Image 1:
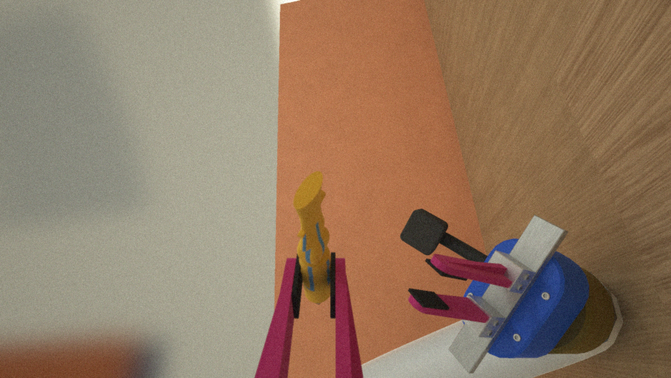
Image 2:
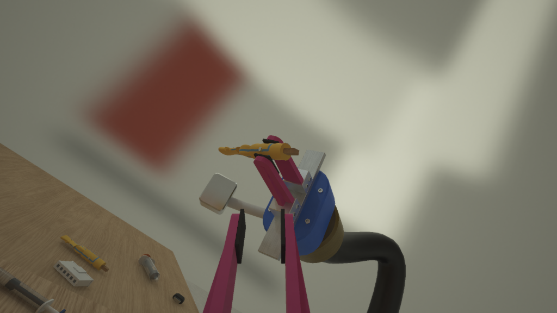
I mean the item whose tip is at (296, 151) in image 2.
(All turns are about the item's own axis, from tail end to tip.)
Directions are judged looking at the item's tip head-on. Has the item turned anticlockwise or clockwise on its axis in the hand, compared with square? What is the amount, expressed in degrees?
anticlockwise, 22°

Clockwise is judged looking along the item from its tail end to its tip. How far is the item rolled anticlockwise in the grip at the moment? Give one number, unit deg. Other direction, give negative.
-22

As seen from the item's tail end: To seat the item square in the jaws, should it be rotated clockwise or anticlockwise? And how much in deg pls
anticlockwise, 22°

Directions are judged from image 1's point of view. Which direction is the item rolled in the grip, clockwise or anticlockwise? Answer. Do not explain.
clockwise
